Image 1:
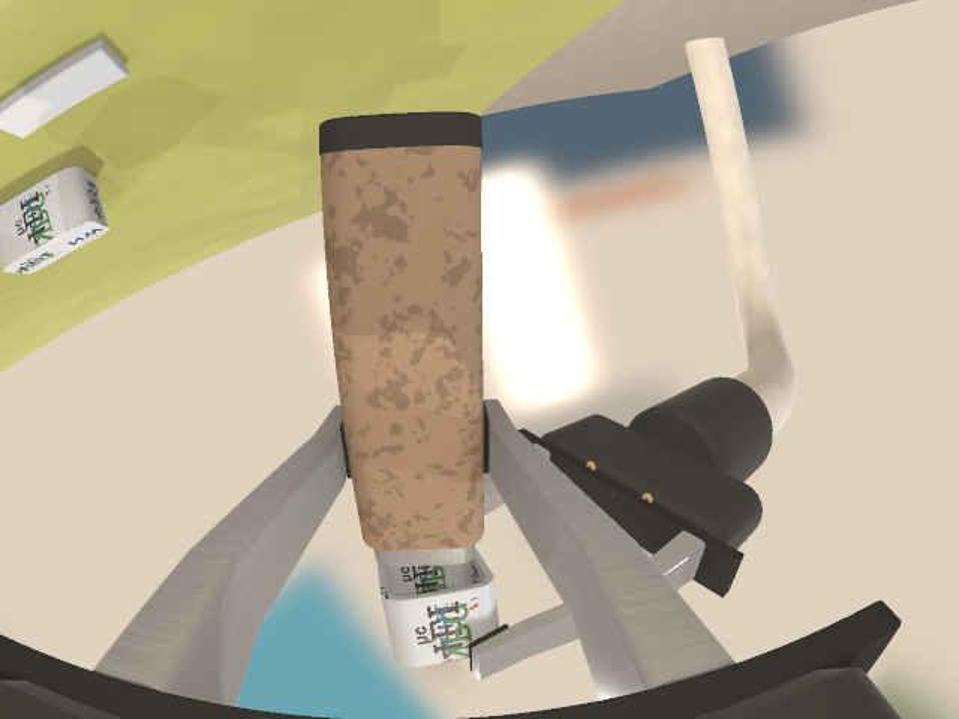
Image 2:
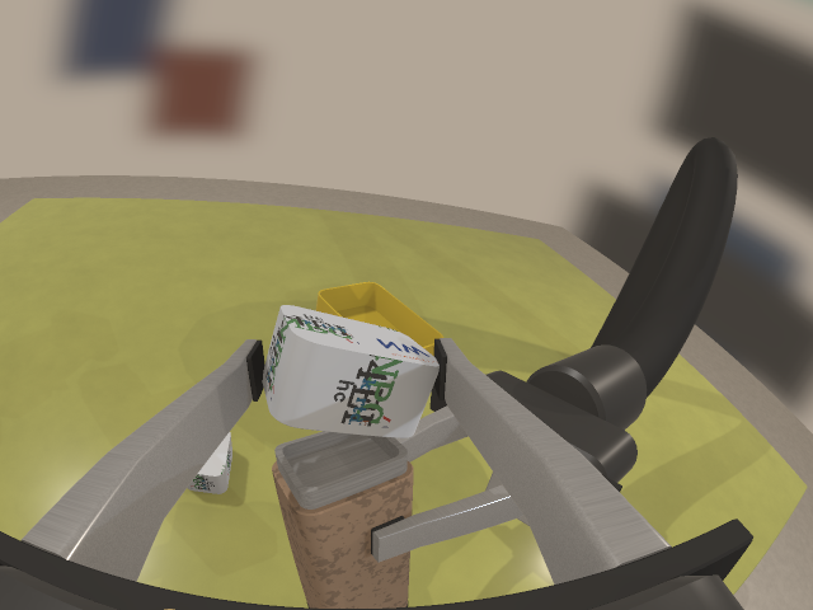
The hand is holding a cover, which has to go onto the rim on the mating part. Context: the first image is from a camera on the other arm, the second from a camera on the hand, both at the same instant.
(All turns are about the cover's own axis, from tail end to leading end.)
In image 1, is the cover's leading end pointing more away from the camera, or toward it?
toward
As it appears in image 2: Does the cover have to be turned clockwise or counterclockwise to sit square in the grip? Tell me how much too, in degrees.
clockwise, 21°
